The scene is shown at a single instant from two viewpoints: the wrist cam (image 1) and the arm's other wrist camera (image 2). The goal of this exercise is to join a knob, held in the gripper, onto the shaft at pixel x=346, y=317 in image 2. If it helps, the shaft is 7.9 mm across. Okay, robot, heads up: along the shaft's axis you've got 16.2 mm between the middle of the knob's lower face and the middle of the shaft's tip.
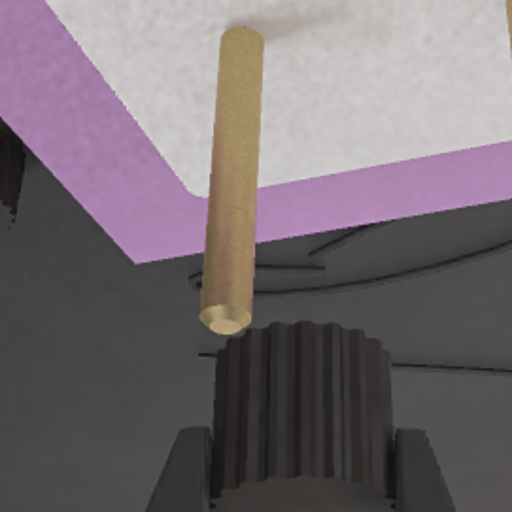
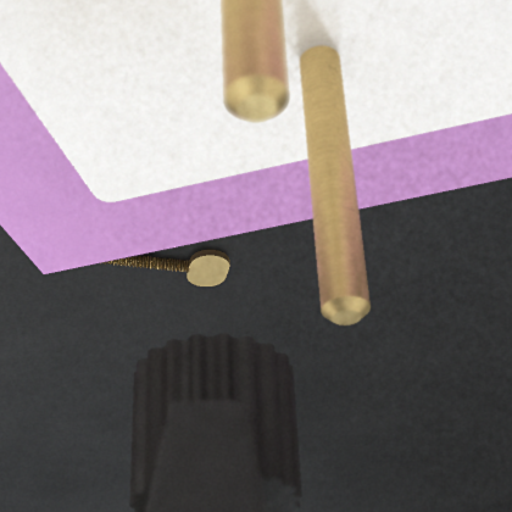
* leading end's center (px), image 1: (303,361)
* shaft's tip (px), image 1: (225,327)
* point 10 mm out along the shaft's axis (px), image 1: (221,387)
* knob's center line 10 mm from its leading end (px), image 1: (303,435)
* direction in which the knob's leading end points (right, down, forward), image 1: [-0.01, -0.85, 0.52]
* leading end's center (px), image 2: (213,373)
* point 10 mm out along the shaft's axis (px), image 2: (352,373)
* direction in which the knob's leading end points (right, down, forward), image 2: [-0.03, -0.83, 0.56]
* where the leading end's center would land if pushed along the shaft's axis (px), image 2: (212,277)
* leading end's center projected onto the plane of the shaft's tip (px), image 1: (305,252)
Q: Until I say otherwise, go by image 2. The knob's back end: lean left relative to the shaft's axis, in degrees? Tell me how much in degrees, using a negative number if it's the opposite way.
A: 0
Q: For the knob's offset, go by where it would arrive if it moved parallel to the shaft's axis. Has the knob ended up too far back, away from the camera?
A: No
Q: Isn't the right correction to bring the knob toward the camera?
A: No
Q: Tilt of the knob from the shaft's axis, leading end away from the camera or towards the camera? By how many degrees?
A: 1 degree away
